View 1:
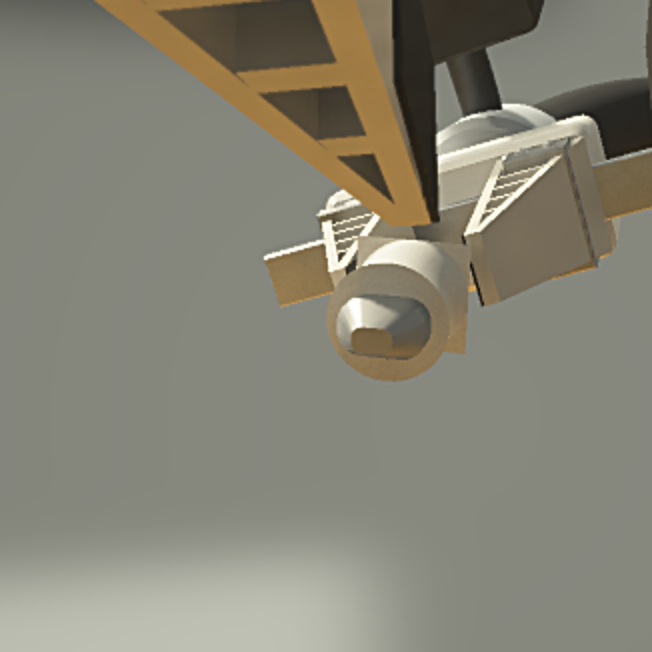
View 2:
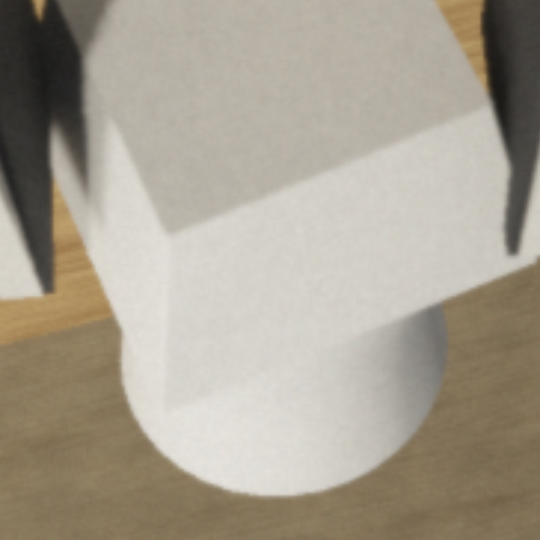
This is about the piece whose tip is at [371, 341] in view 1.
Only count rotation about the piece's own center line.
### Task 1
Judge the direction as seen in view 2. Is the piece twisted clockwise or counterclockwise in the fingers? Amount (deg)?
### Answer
Counterclockwise, 19.8°
